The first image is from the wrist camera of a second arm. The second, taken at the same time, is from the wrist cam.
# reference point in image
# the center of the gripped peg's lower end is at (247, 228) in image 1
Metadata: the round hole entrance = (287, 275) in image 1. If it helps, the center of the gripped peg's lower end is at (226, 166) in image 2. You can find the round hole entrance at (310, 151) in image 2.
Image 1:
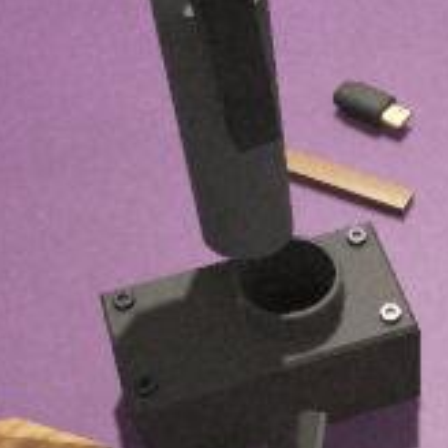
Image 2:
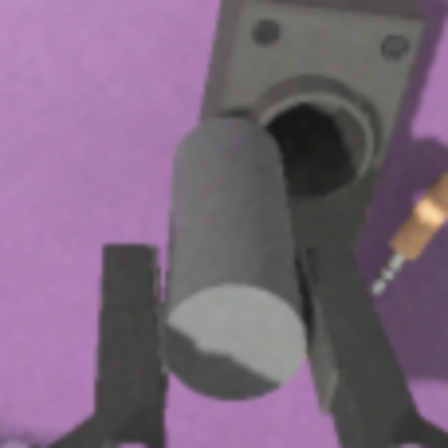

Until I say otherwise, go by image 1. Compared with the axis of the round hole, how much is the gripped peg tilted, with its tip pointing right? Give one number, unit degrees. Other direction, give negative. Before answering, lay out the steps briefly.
Tip at (247, 228)
20 mm back along its center line: (236, 160)
If it were straight, that would be at (233, 165)
The difference has a component of 4.5 px right
At about 4.56 px/mm, that's 4.5 / 4.56 = 1.0 mm
Its back end leans asin(1.0 / 20) = 3° that way, so its tip points left
=> -3
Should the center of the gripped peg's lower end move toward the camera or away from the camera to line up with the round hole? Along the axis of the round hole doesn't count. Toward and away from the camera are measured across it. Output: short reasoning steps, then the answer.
Image 1: tip at (247, 228), round hole at (287, 275)
Image 2: tip at (226, 166), round hole at (310, 151)
Let g be the gap along the axis, d the offset away from image 1's camera, and s the offset to the right in image 1
s ≈ -6.7 mm
In image 1 it looks 12.6 mm out along the axis: 0.65 g + 0.76 d + 0.02 s = 12.6
In image 2 it looks -1.8 mm out along the axis: 0.52 g - 0.46 d - 0.72 s = -1.8
Solving: g = 1.2 mm, d = 15.7 mm
=> Toward
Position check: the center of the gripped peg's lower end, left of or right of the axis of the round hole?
Left
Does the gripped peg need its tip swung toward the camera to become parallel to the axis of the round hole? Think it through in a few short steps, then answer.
Tip at (247, 228)
20 mm back along its center line: (236, 160)
If it were straight, that would be at (233, 165)
The difference has a component of 4.9 px away from the camera
At about 3.19 px/mm, that's 4.9 / 3.19 = 1.5 mm
Its back end leans asin(1.5 / 20) = 4° that way, so its tip points toward the camera
=> No
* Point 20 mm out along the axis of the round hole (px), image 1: (275, 215)
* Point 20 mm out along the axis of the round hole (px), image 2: (325, 204)
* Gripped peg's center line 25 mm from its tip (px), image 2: (229, 228)
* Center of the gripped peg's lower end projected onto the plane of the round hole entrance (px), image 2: (226, 163)
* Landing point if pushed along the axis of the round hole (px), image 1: (248, 231)
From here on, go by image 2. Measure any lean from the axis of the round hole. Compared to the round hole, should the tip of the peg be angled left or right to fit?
Left.
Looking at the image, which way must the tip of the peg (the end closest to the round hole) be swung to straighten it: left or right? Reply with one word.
left
